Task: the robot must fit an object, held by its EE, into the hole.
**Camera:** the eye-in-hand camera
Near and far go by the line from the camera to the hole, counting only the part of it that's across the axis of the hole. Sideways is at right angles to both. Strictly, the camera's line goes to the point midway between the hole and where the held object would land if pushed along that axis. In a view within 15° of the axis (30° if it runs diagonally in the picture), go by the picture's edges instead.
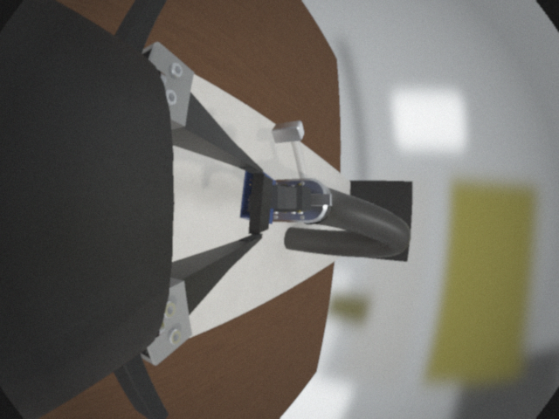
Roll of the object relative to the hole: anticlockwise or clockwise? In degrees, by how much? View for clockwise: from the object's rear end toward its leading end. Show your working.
Across its leading end, its midline runs from [264, 229] to [268, 178]
Matched to the hole, that would run from [266, 229] to [266, 178]
So it's rolled about 5° clockwise
=> clockwise, 5 degrees
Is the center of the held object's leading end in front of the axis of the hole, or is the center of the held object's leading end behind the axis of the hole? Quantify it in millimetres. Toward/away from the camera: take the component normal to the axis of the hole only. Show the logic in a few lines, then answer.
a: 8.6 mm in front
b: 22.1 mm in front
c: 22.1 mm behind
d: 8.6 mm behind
Leading end at [266, 204], hole at [248, 191]
Gap along the axis ≈ 4.2 mm
Pushed straight in, it lands at [268, 205]
Its miss has a component of 24.5 px toward the viewer
Scale that way ≈ 1.11 px/mm
Offset = 24.5 / 1.11 = 22.1 mm
=> b
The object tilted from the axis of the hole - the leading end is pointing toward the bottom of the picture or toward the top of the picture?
up
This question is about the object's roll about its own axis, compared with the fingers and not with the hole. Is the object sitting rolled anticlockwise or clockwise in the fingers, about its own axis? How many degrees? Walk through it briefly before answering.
Across its leading end, its midline runs from [264, 229] to [268, 178]
Square in the fingers, that would run from [266, 229] to [266, 178]
So it's rolled about 5° clockwise
=> clockwise, 5 degrees
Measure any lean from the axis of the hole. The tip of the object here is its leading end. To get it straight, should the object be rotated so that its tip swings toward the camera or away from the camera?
Toward the camera
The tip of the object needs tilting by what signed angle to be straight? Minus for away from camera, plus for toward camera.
+14°
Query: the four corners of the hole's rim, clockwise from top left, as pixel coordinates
[247, 170], [254, 169], [249, 215], [241, 215]
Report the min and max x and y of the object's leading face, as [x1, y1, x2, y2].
[260, 178, 273, 229]
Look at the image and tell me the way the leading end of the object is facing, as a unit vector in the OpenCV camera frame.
[0.22, -0.02, 0.97]
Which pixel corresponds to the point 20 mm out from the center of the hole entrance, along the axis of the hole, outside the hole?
[234, 184]
